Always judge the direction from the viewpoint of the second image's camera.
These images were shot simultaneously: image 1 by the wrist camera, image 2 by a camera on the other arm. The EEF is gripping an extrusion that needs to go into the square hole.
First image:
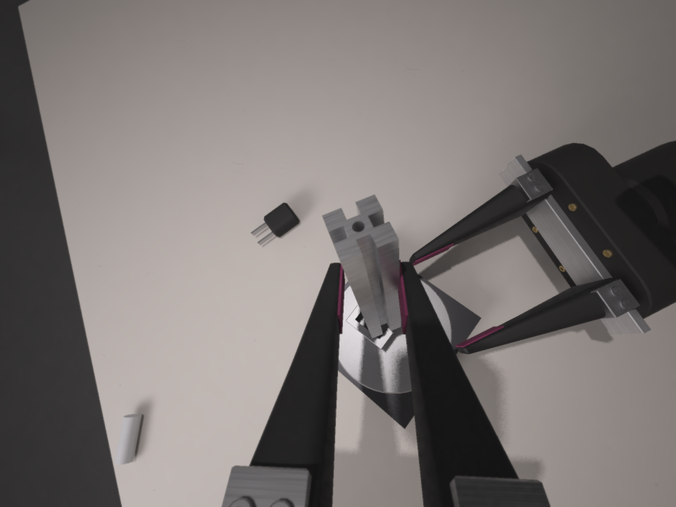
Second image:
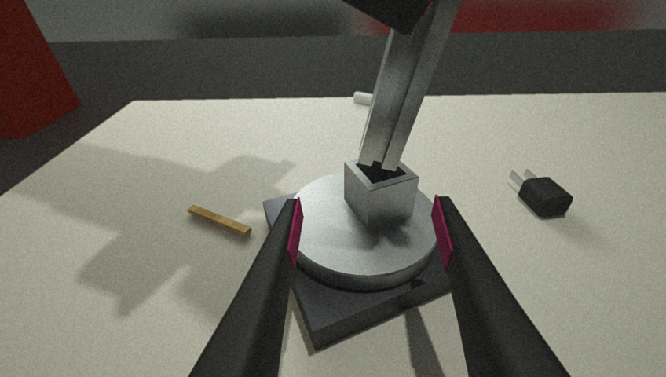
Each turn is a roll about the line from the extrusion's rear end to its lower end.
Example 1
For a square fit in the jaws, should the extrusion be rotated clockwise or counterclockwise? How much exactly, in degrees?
Clockwise, 20.7°
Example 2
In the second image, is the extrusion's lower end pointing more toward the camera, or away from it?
Away
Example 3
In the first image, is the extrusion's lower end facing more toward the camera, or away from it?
Away
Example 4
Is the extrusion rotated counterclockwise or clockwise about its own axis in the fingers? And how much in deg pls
Counterclockwise, 20.7°
